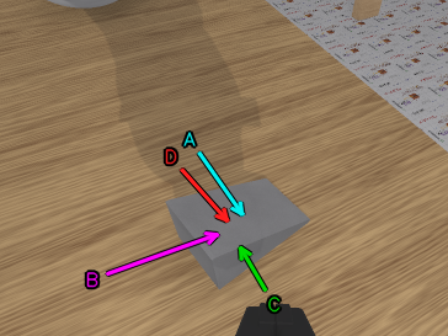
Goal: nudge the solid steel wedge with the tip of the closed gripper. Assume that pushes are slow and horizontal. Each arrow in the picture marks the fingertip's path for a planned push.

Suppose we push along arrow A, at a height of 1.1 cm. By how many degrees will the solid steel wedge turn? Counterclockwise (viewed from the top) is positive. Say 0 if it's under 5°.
-19
